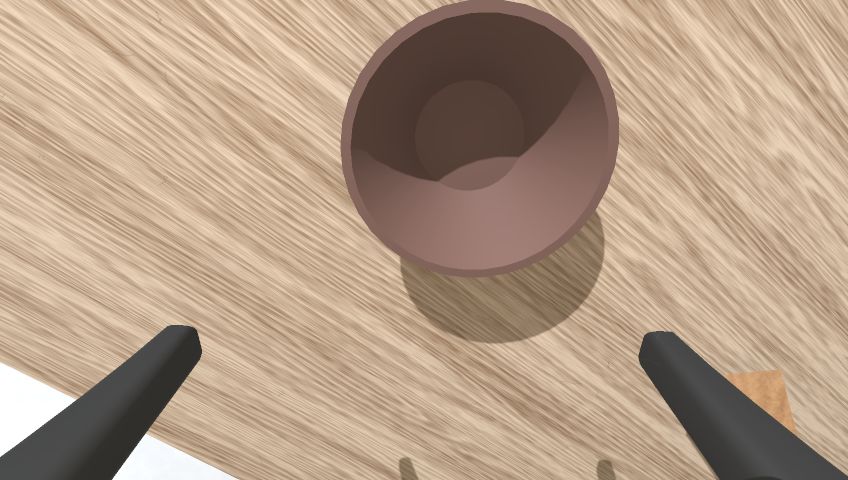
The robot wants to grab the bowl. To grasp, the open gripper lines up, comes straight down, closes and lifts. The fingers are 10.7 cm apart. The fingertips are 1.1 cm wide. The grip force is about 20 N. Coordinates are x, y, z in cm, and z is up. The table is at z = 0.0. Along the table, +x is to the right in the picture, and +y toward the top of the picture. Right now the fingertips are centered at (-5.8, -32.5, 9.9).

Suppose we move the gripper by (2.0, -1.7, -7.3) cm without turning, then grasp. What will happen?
A finger catches its edge, and pushes it aside.

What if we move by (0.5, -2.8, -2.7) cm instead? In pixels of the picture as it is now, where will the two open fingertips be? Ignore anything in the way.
(274, 358) and (600, 362)

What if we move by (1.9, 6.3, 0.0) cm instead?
(226, 60) and (815, 69)
